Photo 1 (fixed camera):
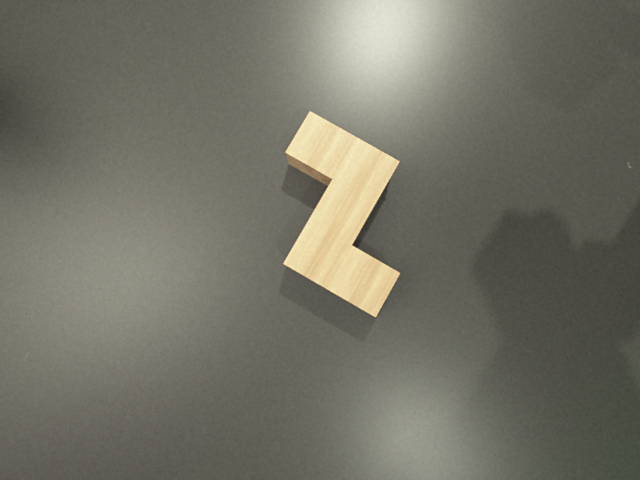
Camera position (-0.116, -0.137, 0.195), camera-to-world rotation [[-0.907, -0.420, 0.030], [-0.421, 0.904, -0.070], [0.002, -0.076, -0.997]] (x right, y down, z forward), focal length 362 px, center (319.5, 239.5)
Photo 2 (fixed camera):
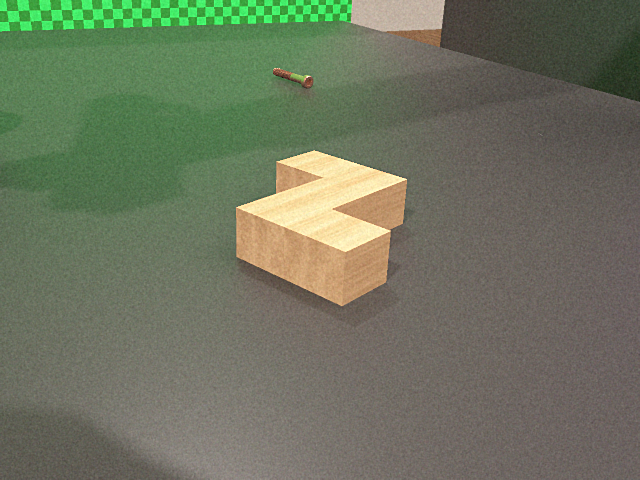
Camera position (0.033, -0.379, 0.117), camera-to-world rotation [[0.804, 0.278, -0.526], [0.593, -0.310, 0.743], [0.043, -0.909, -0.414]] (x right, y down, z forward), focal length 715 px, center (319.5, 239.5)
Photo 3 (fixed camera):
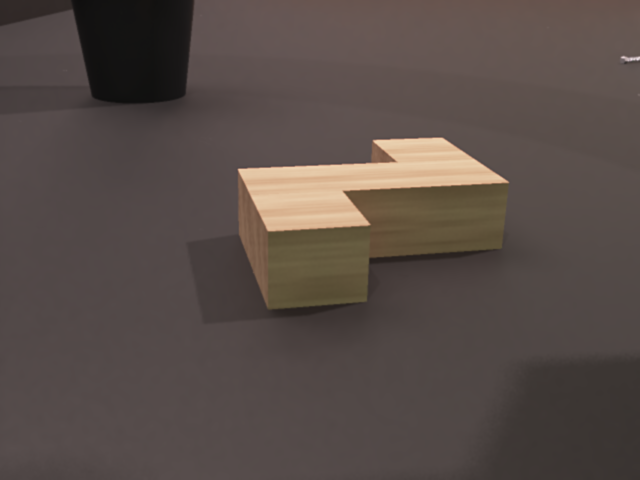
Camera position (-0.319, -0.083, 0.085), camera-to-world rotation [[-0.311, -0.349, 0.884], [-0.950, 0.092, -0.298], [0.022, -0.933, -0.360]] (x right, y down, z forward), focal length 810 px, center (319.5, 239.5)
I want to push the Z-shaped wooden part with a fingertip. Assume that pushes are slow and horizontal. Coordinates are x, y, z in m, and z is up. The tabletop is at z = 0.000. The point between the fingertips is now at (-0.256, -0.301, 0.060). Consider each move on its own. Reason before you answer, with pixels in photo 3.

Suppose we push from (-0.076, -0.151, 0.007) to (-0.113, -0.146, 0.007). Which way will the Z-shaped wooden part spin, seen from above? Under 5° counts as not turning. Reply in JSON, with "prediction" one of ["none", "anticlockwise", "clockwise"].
Center of mass: (370, 208)
Path: (280, 183) to (298, 222)
Looking along the push, its line passes 0.021 m right of the center of mass.
Pushing on the right turns it counterclockwise.
Answer: {"prediction": "anticlockwise"}

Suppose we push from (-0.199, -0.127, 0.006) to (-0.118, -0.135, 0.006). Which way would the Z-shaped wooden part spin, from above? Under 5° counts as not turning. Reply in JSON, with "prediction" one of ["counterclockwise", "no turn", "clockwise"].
Center of mass: (370, 208)
Path: (336, 389) to (263, 234)
Looking along the push, its line passes 0.032 m left of the center of mass.
Pushing on the left turns it clockwise.
Answer: {"prediction": "clockwise"}

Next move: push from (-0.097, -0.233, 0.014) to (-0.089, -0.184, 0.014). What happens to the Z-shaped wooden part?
Center of mass: (370, 208)
Path: (538, 164) to (390, 167)
Looking along the push, its line passes 0.028 m right of the center of mass.
Pushing on the right turns it counterclockwise.
Answer: It slides, and turns counterclockwise by about 25° (seen from above).

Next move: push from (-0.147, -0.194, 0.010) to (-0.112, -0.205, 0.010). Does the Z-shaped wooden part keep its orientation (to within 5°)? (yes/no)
Center of mass: (370, 208)
Path: (511, 239) to (483, 196)
Looking along the push, its line passes 0.036 m right of the center of mass.
Pushing on the right turns it counterclockwise.
Answer: no
